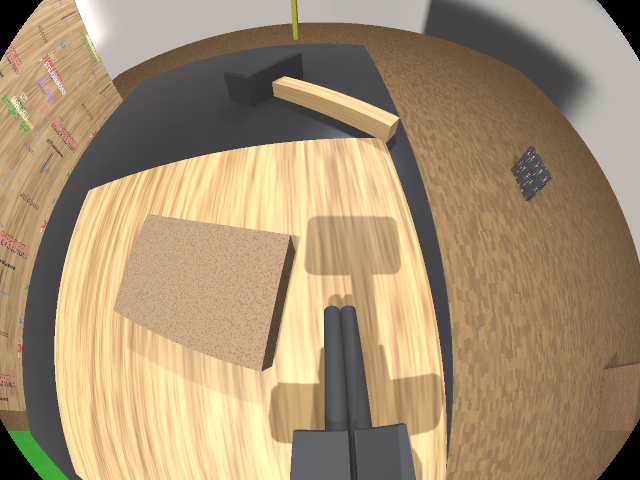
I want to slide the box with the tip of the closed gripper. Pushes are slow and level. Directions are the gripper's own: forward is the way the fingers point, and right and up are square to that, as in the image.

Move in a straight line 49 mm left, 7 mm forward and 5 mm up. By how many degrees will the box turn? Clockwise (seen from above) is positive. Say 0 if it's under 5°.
0

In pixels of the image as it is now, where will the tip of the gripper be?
(255, 296)

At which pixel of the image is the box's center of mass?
(195, 284)

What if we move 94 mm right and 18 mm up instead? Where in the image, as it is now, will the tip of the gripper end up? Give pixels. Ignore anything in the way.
(487, 279)

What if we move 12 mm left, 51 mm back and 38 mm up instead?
(314, 347)

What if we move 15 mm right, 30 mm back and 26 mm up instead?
(385, 319)

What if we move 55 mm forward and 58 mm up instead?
(336, 185)

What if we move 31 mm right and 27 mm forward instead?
(382, 281)

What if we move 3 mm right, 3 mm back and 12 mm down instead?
(343, 330)
